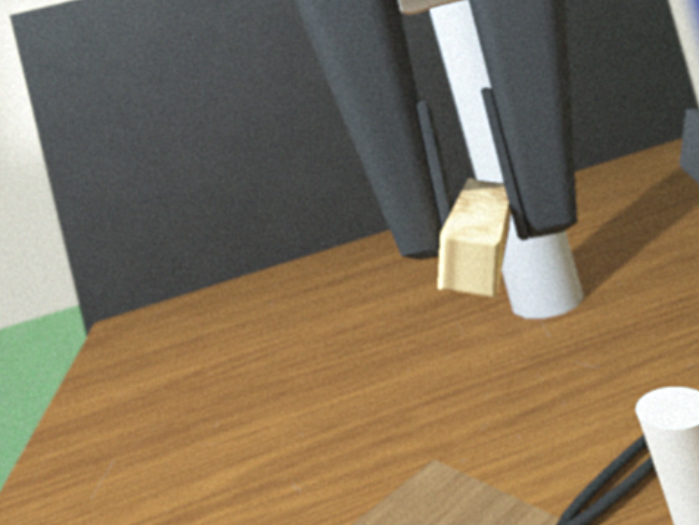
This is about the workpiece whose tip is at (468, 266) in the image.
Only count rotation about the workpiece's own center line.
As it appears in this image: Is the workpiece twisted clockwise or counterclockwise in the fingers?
clockwise
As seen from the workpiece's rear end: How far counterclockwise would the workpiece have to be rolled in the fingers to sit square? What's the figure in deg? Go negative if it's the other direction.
-18
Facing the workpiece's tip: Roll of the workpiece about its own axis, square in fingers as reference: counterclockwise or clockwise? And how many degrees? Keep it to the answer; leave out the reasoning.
clockwise, 18°
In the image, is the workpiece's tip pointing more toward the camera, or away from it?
toward
